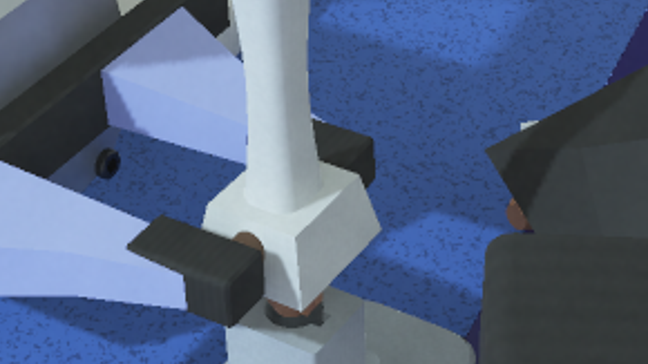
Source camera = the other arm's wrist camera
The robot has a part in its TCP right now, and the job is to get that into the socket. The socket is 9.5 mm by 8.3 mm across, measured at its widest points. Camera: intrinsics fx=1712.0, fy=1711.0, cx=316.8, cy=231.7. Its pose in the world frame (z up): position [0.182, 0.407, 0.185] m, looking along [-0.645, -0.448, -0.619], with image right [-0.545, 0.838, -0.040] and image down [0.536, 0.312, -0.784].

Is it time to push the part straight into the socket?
Yes. It's lined up and straight, so slide it straight in.

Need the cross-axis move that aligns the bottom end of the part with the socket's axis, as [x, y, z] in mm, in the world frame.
[0.0, 0.4, 0.0]

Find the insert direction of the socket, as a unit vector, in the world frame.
[0.00, 0.00, -1.00]

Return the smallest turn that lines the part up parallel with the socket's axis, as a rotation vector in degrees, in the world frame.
[0, 0, 0]

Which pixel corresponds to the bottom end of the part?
x=291, y=306

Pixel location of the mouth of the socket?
x=293, y=308

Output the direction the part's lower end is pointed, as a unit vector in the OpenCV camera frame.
[0.04, 0.78, 0.62]

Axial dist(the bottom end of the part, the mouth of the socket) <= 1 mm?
yes

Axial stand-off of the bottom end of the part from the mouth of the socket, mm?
0 mm

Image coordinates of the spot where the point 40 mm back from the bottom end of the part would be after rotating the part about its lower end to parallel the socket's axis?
x=276, y=67

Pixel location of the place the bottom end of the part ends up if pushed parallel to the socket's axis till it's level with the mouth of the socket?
x=291, y=307
